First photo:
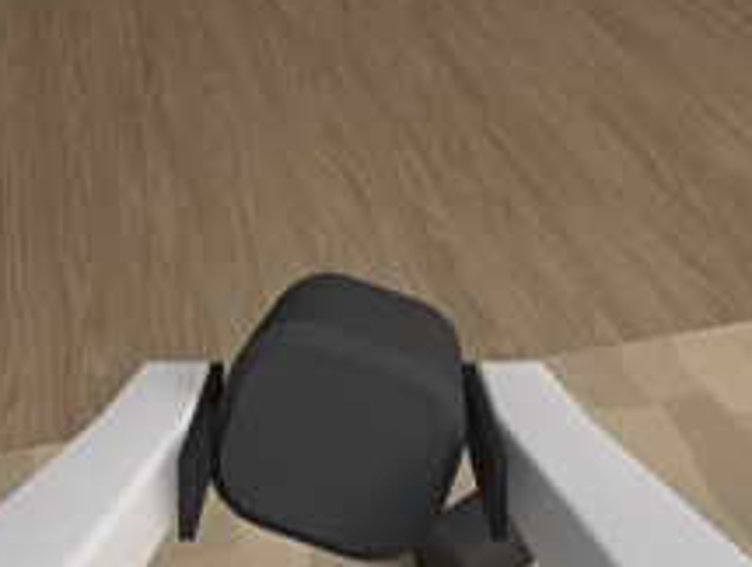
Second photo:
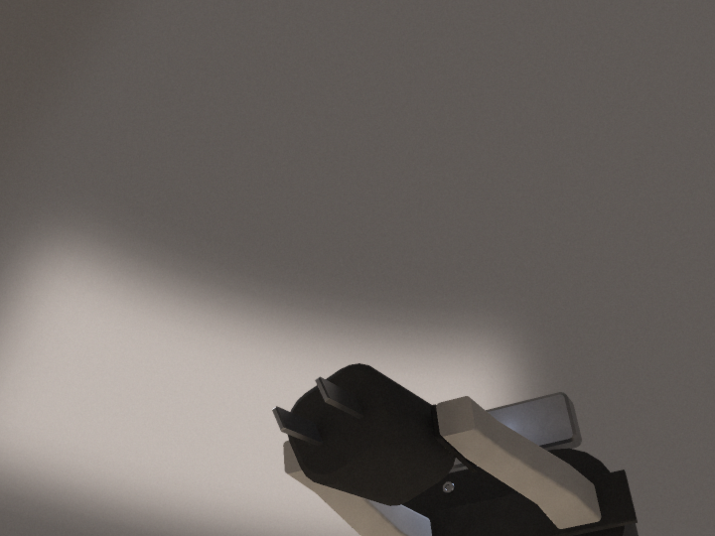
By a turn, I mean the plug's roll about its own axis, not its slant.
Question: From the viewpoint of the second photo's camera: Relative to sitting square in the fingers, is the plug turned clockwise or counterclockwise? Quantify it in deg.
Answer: Counterclockwise, 18°
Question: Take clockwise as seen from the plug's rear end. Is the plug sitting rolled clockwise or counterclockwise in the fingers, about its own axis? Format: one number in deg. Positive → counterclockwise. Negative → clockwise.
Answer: -18
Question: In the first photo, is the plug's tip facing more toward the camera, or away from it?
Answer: Away
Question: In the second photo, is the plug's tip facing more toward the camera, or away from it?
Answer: Toward
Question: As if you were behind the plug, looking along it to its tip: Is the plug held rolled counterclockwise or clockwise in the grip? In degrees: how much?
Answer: Clockwise, 18°
